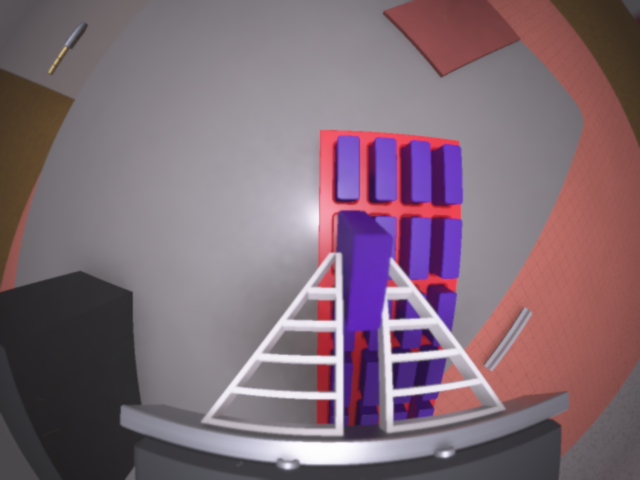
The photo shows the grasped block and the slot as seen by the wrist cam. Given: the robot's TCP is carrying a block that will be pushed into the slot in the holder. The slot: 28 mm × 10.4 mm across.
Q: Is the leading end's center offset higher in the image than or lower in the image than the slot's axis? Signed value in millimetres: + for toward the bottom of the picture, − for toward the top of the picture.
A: -2
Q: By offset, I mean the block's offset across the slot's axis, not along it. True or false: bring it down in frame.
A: True
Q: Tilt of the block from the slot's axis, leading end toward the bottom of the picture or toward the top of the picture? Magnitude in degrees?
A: 14° up
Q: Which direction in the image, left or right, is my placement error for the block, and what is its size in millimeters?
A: Left, 1 mm
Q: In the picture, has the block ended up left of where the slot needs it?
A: Yes
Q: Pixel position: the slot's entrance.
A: [345, 244]
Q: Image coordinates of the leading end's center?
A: [349, 250]
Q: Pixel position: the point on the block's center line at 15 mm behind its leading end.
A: [359, 269]
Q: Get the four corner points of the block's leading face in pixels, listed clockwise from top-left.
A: [337, 209], [366, 210], [360, 285], [334, 286]
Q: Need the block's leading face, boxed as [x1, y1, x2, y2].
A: [334, 209, 366, 286]
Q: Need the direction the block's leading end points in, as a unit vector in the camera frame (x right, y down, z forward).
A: [-0.08, -0.32, 0.94]
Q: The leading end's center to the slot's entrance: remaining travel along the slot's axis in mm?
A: Can't tell exactly when looking along the axis: probably 25 to 38 mm. A side view would settle it.
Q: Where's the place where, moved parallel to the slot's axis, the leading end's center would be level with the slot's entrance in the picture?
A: [342, 240]
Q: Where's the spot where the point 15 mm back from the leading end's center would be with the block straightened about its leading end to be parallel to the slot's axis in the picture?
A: [355, 256]
